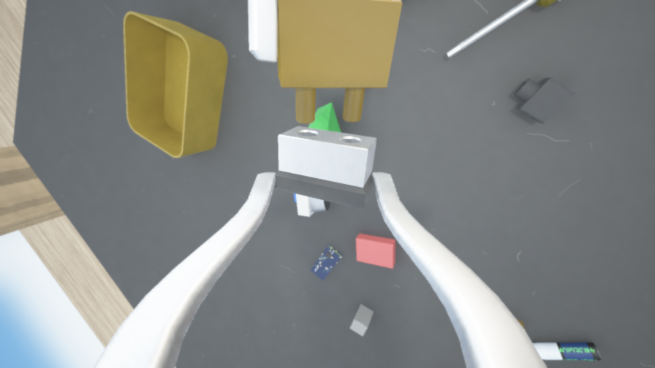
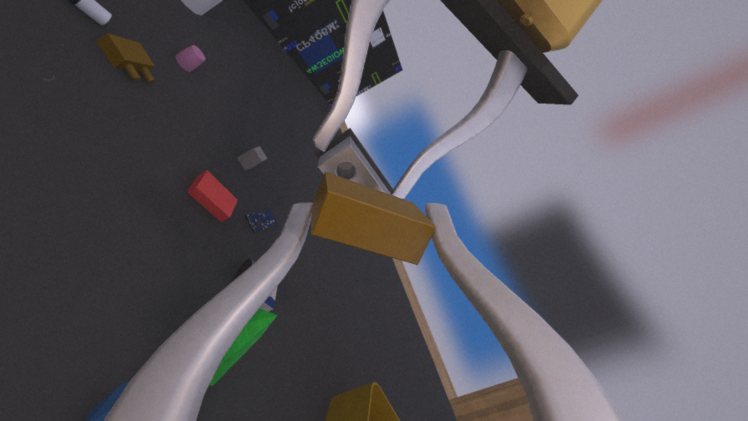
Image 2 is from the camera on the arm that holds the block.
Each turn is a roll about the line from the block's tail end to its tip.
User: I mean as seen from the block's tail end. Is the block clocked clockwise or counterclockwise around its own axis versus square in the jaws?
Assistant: clockwise
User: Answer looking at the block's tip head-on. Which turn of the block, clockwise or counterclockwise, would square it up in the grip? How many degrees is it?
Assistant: clockwise, 22°
